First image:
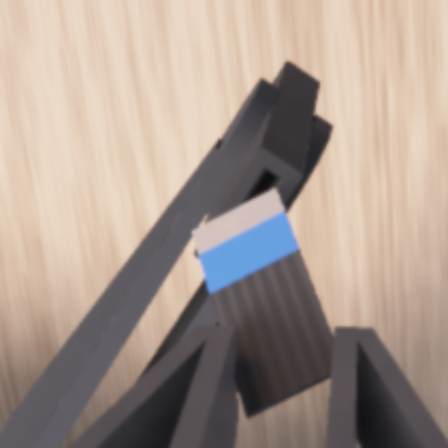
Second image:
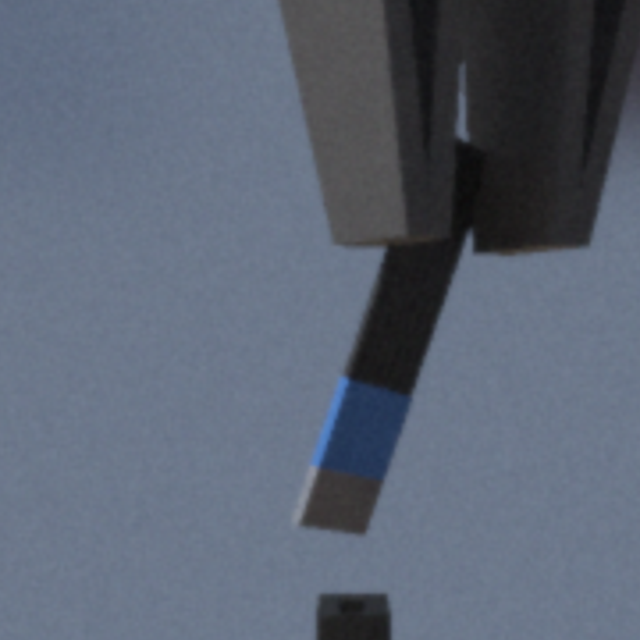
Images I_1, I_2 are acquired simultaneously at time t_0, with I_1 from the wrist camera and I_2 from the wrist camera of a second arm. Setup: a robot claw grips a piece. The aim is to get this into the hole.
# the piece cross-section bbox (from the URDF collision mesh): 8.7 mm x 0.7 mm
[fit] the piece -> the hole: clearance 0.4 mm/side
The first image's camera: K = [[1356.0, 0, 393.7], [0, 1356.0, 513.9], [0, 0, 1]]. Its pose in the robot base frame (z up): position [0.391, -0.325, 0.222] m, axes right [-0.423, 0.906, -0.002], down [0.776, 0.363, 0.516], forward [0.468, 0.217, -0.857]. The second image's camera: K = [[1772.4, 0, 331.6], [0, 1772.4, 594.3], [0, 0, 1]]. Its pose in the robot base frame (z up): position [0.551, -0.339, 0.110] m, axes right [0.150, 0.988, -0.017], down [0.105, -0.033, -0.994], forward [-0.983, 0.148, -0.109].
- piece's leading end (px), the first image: (234, 212)
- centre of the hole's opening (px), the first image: (247, 215)
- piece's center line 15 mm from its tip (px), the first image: (266, 306)
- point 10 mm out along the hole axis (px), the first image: (236, 252)
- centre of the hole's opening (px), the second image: (353, 604)
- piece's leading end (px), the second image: (329, 529)
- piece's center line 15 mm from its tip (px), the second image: (402, 315)
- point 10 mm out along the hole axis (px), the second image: (351, 453)
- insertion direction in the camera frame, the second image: [0.02, 0.99, 0.11]
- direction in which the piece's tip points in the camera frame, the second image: [-0.32, 0.93, 0.15]
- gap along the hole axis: 4.9 mm
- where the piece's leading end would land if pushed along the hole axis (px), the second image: (330, 602)
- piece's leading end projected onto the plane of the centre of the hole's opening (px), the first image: (240, 195)
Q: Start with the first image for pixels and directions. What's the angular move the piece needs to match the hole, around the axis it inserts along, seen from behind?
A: 32 degrees counterclockwise
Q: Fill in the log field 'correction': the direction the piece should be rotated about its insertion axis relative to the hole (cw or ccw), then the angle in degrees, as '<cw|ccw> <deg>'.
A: ccw 32
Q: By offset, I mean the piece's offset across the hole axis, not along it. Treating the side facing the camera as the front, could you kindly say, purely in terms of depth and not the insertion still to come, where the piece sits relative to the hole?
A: In front of it
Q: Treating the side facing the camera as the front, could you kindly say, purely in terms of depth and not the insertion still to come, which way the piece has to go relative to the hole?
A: Toward the back
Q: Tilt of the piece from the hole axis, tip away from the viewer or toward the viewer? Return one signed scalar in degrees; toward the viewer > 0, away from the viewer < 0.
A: 8
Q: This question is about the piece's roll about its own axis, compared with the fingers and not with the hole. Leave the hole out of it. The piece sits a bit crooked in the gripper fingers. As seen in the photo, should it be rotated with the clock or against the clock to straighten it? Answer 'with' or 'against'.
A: with
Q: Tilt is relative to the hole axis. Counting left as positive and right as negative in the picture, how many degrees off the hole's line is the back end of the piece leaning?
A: -19°
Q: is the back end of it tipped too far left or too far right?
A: right
